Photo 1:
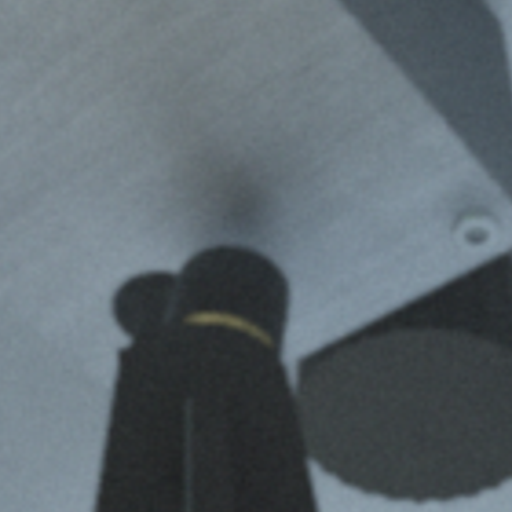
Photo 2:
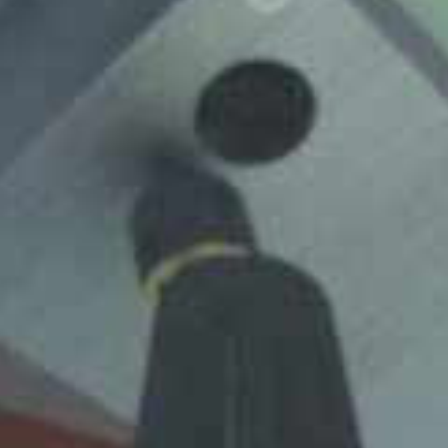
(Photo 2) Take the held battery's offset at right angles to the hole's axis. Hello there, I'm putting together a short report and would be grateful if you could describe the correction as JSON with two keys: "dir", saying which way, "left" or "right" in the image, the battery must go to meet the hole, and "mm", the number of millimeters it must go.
{"dir": "right", "mm": 11.4}

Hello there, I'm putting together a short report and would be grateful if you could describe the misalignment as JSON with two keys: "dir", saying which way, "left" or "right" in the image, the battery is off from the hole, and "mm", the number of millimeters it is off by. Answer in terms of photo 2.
{"dir": "left", "mm": 11.4}

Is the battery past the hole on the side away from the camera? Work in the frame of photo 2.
Yes

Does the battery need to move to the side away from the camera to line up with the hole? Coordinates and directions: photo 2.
No

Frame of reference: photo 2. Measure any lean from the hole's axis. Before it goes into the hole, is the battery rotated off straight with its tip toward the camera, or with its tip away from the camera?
It's rotated with its tip toward the camera.

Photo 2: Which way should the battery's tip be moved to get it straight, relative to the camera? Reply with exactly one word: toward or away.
away
